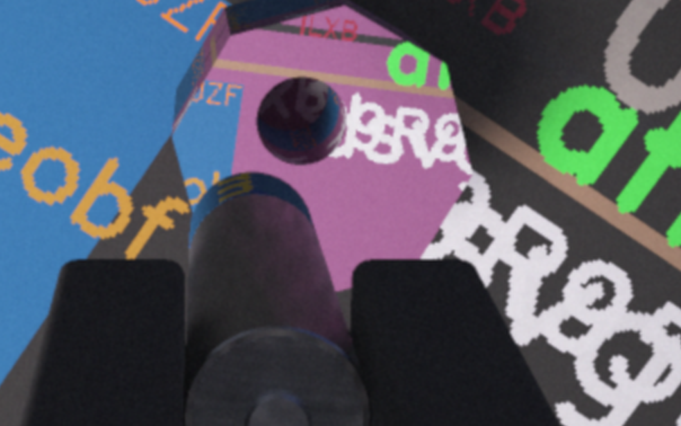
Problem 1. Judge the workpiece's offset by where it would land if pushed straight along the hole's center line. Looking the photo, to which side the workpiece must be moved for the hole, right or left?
Right
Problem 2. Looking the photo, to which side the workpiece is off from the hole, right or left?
Left
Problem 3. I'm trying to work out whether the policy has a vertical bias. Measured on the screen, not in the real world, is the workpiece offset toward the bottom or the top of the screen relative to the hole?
Top
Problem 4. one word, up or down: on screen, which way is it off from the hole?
up
